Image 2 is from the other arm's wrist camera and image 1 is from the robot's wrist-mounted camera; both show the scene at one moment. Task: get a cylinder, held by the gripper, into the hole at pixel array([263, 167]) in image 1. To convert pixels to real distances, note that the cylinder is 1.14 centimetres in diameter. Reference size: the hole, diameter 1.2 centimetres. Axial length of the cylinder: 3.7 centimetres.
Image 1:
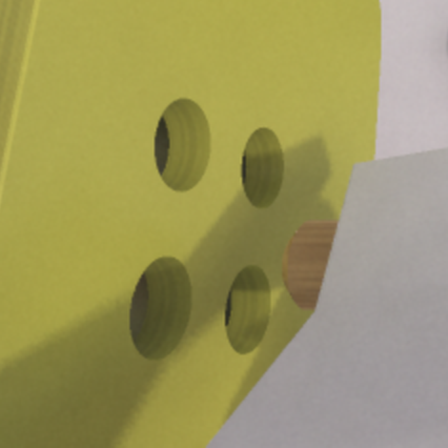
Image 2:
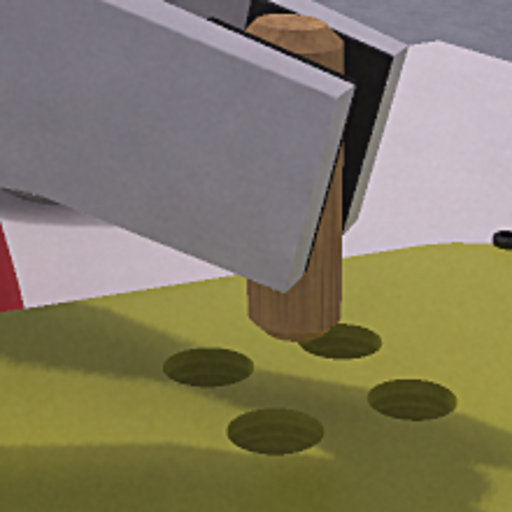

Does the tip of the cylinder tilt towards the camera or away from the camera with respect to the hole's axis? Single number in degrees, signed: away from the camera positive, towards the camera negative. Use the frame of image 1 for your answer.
0

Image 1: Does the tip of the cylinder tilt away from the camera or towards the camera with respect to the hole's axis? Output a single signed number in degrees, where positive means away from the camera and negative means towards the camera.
0

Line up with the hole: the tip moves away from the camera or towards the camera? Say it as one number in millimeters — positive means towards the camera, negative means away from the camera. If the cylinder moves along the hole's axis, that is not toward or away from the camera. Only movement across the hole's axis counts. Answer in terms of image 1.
-7

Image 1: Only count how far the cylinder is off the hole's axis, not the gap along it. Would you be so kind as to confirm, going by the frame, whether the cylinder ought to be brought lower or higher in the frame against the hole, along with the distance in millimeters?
Higher, 13 mm
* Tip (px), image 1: (296, 264)
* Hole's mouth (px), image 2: (412, 399)
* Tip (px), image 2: (295, 328)
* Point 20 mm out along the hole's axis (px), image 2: (418, 255)
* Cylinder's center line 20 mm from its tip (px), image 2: (293, 170)
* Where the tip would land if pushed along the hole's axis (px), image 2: (296, 401)
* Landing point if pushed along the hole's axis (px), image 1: (230, 263)

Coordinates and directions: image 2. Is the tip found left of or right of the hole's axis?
Left

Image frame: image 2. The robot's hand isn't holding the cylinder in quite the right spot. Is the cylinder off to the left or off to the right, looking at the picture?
It's off to the left.
